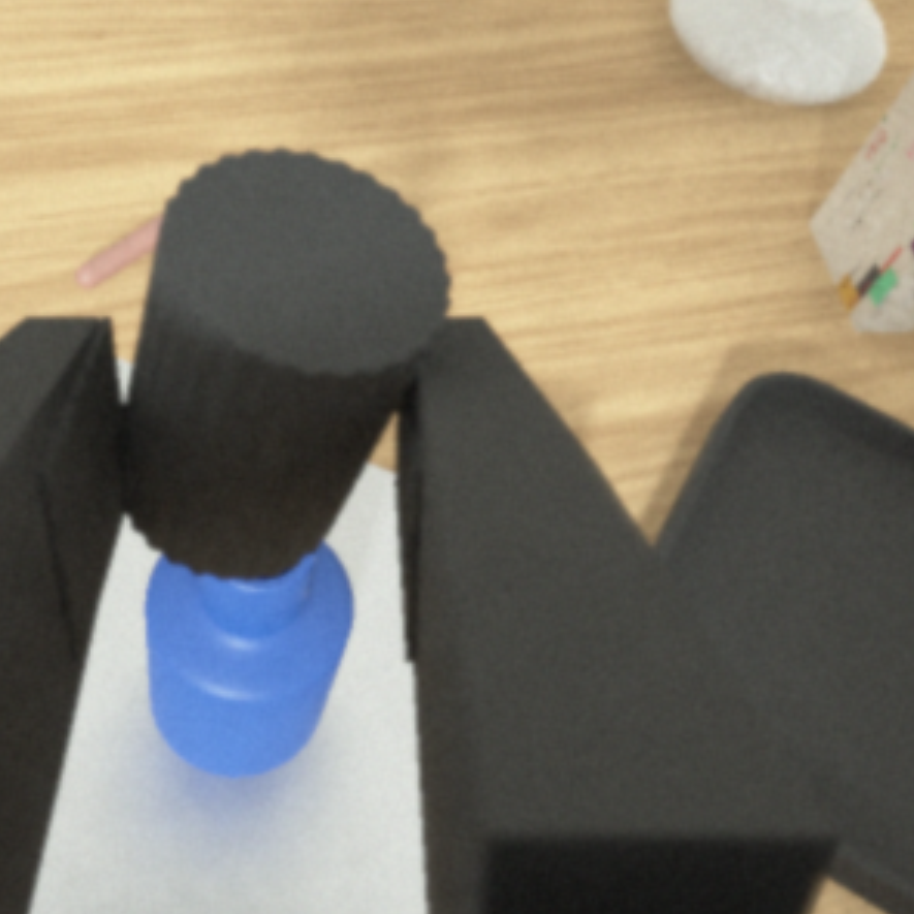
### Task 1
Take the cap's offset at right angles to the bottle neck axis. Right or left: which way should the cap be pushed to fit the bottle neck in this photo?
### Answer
It should be pushed to the right.
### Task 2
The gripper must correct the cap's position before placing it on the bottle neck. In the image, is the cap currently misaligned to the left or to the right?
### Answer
To the left
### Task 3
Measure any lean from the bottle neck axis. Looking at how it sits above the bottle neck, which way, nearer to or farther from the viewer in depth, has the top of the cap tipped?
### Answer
Away from the viewer
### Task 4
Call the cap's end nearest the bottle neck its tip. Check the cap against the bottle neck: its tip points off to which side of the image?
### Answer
Left
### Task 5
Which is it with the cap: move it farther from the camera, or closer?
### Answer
Move it farther from the camera, 12 mm.
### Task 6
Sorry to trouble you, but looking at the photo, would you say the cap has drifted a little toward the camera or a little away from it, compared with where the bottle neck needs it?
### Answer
toward
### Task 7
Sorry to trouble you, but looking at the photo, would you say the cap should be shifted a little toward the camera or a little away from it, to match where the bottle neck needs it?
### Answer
away
